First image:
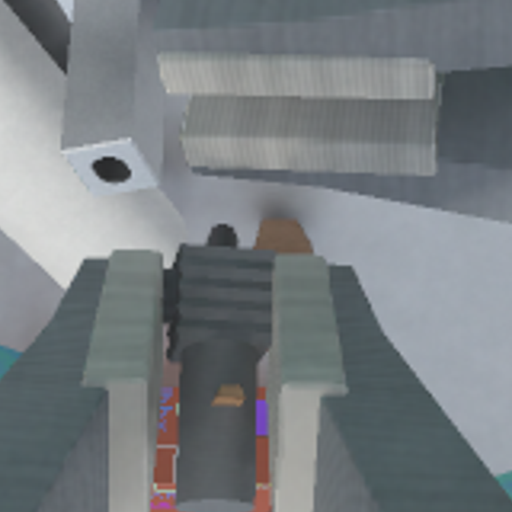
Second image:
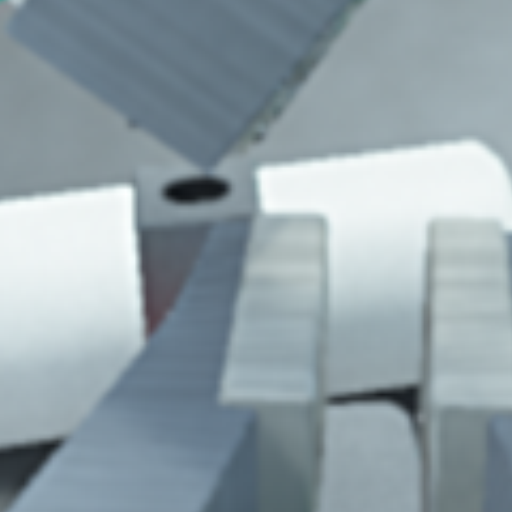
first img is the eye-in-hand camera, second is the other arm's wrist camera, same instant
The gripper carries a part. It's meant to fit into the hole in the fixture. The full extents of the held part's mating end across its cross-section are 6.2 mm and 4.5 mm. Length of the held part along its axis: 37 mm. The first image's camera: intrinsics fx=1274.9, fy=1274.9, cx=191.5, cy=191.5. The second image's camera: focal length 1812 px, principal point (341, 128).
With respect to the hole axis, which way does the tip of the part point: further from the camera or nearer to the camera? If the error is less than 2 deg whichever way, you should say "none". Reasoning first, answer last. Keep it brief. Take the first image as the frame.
If it were straight, the part would be seen about 58° from end-on
It's seen about 70° from end-on
Its back end leans 70 - 58 = 12° further from the camera, so its tip points nearer to the camera
Final answer: nearer
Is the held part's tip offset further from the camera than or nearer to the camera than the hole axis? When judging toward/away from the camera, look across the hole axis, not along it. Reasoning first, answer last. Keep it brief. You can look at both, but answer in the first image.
The first image: tip at (222, 229), hole at (111, 170)
The second image: tip at (243, 137), hole at (196, 189)
Let g be the gap along the axis, d the offset away from the first image's camera, and s the offset to the right in the first image
s ≈ 16.1 mm
In the first image it looks 7.1 mm out along the axis: 0.83 g + 0.56 d - 0.03 s = 7.1
In the second image it looks 4.5 mm across the axis (right is positive): -0.94 d - 0.35 s = 4.5
Solving: g = 16.4 mm, d = -10.8 mm
Final answer: nearer
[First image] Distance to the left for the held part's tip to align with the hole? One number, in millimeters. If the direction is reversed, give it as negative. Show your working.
Tip at (222, 229), hole at (111, 170)
Gap along the axis ≈ 16.4 mm
Pushed straight in, it lands at (222, 132)
Its miss has a component of 109.7 px to the right
Scale that way ≈ 6.79 px/mm
Offset = 109.7 / 6.79 = 16.2 mm
Final answer: 16.2
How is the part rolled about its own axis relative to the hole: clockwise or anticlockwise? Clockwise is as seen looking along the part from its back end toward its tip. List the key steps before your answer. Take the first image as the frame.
Across its tip, its midline runs from (211, 228) to (233, 230)
Matched to the hole, that would run from (211, 230) to (232, 228)
So it's rolled about 26° clockwise
Final answer: clockwise
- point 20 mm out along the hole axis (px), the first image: (104, 286)
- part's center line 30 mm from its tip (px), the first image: (216, 449)
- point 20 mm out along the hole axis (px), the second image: (182, 11)
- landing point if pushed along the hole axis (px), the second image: (252, 291)
